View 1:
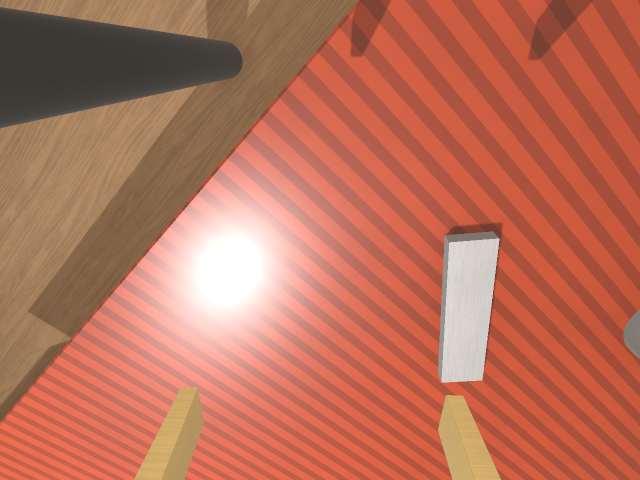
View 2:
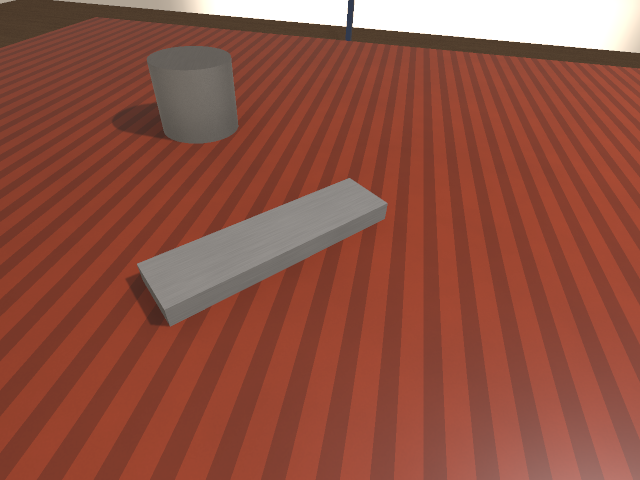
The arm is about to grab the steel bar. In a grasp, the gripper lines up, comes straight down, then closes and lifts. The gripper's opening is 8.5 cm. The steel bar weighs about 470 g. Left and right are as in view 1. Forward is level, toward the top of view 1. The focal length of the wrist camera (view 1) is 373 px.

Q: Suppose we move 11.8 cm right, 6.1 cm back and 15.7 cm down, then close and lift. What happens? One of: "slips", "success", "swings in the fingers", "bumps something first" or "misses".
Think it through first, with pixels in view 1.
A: Open fingertips: (419, 296) and (526, 299)
Their height above the table: 0.7 cm
Way in: clear.
The fingers overlap it by 0.5 cm from their tips.
Width at the pads: 3.6 cm
Once gripped, the pads press on it head-on.
Weight: about 470 g
Center of mass: (465, 313), 1.6 cm horizontally from the middle of where it's gripped
The pads can hold that.
Answer: success

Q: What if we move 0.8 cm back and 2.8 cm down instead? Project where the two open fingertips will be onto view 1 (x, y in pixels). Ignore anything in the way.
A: (223, 365) and (421, 371)

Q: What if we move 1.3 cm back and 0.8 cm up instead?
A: (199, 452) and (442, 460)
